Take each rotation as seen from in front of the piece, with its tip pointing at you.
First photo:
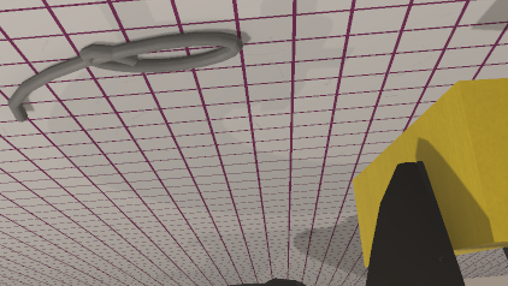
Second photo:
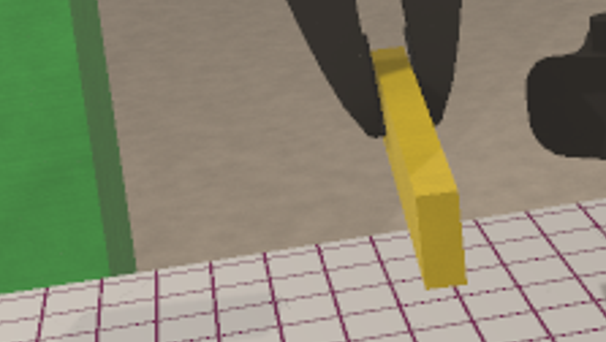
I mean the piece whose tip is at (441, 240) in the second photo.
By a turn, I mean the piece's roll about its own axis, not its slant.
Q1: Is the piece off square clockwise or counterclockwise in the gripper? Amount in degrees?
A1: 4° clockwise
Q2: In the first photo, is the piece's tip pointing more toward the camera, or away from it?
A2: Away
